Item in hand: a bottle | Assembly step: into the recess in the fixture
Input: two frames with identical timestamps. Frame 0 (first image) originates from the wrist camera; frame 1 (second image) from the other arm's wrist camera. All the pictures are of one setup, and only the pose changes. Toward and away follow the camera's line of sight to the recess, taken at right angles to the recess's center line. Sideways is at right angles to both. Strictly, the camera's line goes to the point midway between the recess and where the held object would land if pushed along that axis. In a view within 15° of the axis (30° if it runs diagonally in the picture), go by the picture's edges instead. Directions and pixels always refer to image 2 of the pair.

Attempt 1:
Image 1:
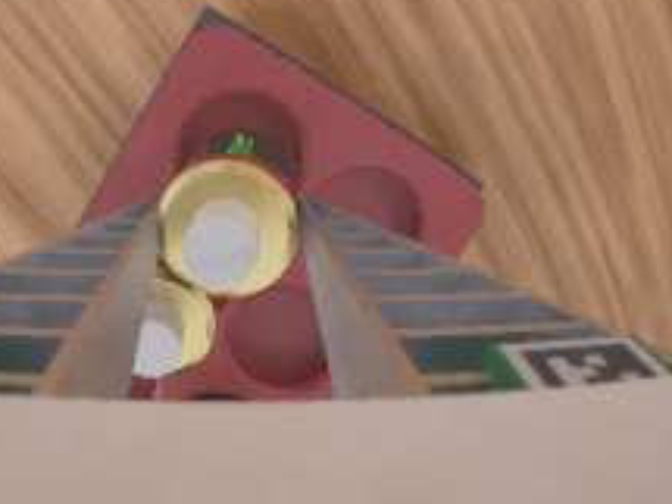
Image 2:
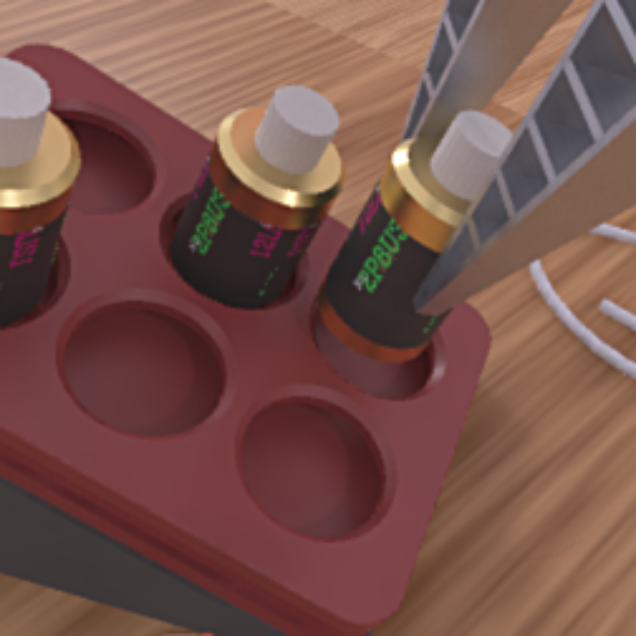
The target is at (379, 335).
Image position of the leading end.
(370, 319)

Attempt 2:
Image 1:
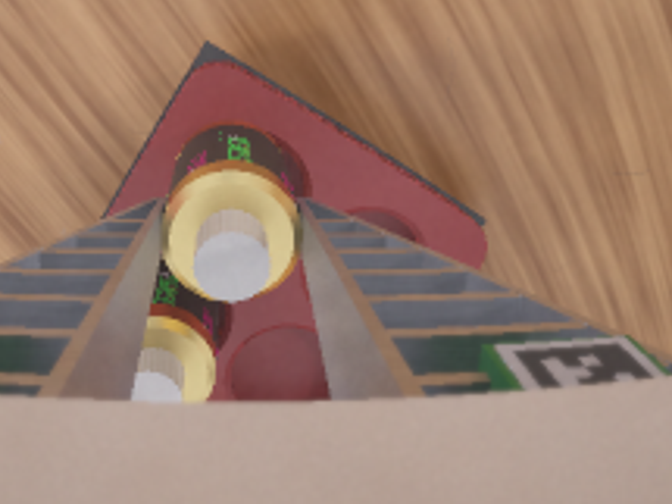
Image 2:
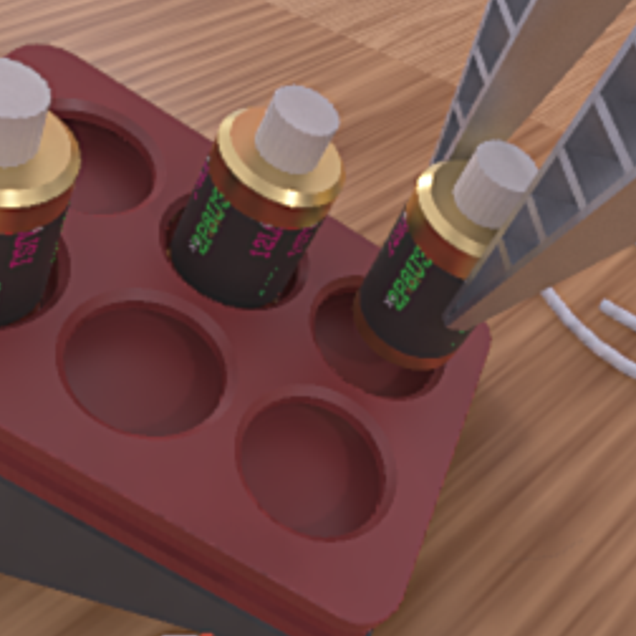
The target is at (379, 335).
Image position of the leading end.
(404, 325)

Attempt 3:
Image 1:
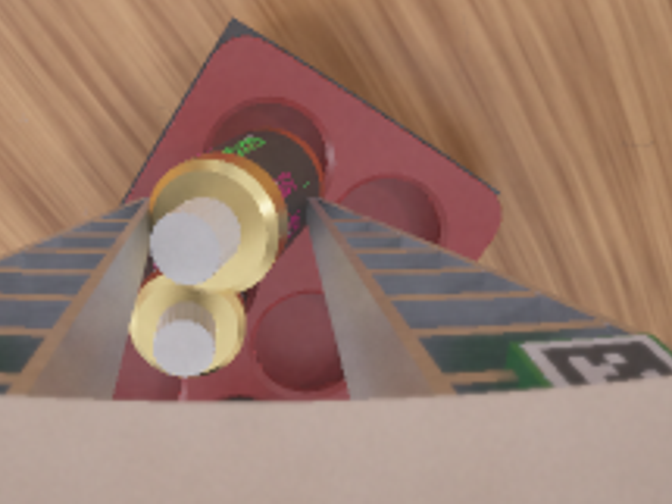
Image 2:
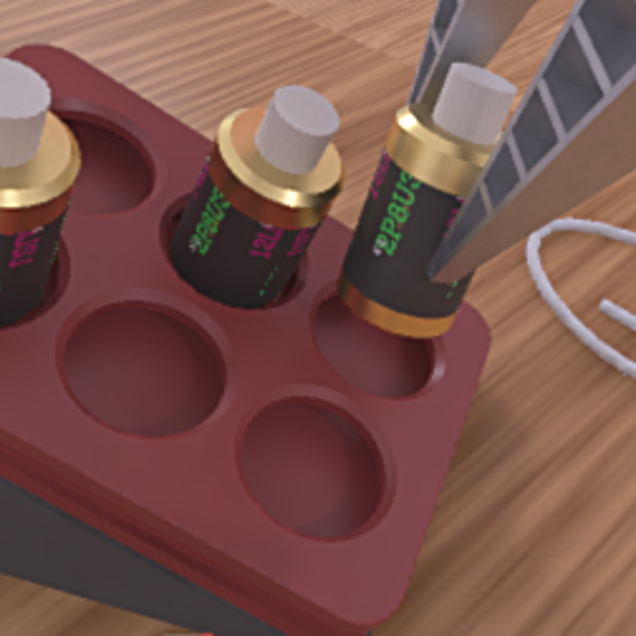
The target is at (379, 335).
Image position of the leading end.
(392, 306)

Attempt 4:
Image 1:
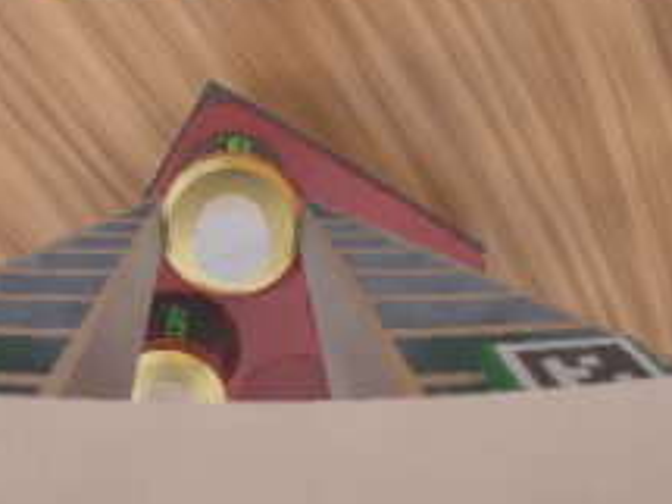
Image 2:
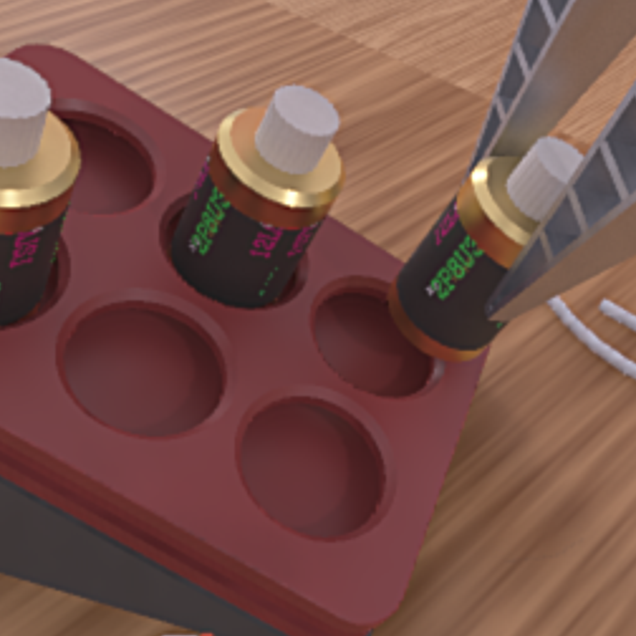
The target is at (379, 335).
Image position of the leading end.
(435, 317)
